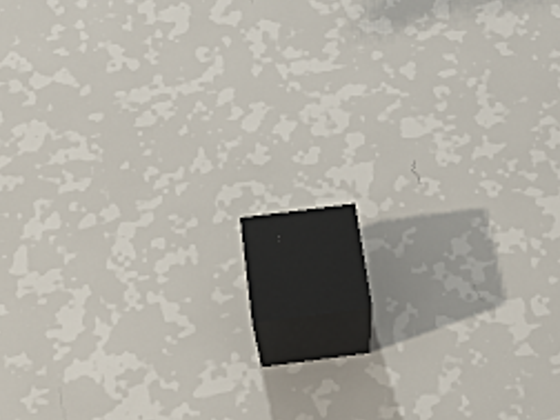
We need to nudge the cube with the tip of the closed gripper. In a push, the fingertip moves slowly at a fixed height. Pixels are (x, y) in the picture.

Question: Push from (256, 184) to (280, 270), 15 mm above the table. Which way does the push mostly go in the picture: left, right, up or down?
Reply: down

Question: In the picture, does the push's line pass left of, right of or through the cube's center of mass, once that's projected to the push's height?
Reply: Left of it

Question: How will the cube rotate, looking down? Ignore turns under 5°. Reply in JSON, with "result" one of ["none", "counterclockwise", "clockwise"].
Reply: {"result": "counterclockwise"}
